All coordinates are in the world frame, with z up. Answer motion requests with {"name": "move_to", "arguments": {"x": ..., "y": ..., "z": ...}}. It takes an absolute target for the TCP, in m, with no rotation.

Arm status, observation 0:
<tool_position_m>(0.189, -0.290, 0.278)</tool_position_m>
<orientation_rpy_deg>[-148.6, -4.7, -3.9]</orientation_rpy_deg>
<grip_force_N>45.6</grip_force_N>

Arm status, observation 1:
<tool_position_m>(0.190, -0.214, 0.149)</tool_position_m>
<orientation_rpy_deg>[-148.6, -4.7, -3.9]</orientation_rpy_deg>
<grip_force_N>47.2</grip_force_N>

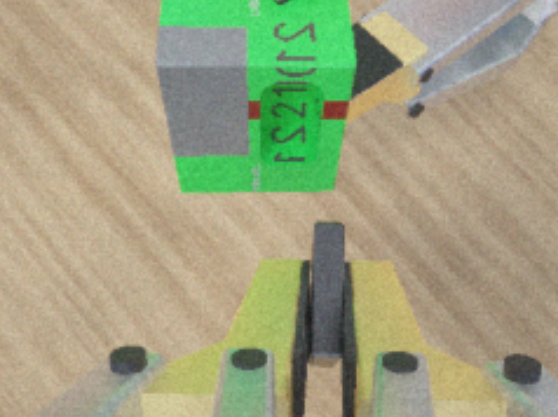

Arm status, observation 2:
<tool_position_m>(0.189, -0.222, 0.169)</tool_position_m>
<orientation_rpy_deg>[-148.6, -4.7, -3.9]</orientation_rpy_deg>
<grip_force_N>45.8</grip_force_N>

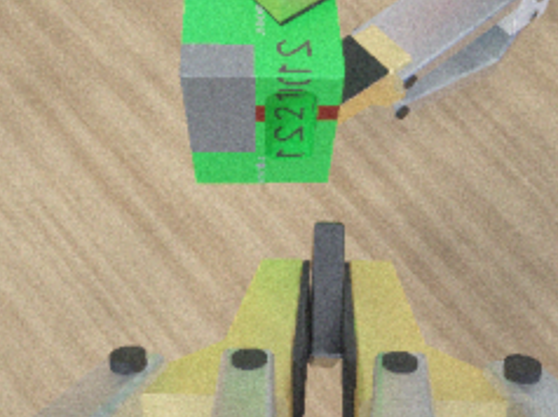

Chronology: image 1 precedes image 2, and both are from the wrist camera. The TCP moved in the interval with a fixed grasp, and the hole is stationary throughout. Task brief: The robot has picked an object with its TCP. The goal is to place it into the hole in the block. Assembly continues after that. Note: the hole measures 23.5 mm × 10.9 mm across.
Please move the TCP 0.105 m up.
{"name": "move_to", "arguments": {"x": 0.189, "y": -0.222, "z": 0.274}}
